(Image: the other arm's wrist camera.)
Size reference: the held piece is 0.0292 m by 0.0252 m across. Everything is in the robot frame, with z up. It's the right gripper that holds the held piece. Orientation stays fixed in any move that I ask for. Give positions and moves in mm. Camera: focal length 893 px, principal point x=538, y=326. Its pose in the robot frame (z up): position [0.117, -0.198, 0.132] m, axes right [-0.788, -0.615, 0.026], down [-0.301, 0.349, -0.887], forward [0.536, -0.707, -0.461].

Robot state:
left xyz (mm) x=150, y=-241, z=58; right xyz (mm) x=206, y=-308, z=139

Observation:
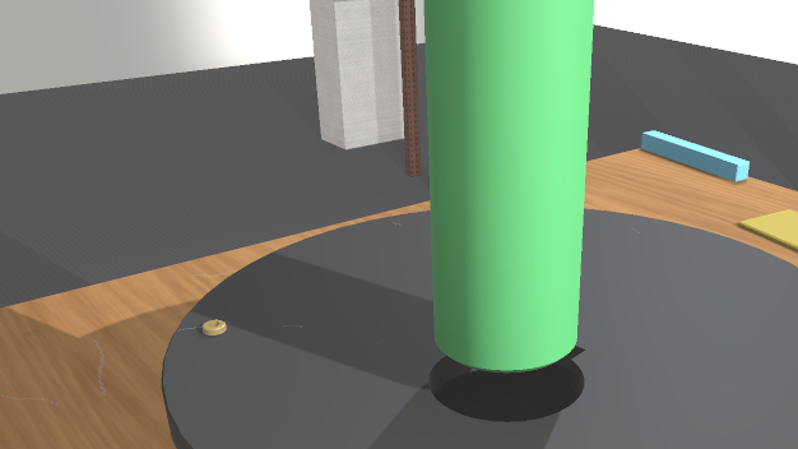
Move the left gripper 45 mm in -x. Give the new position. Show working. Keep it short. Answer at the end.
Now at x=150, y=-241, z=58
Move by x=-45, y=0, z=0
x: 150 - 45 = 105
y: -241 + 0 = -241
z: 58 + 0 = 58
=> x=105, y=-241, z=58
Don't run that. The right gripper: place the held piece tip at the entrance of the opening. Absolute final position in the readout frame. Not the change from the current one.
x=205, y=-307, z=132
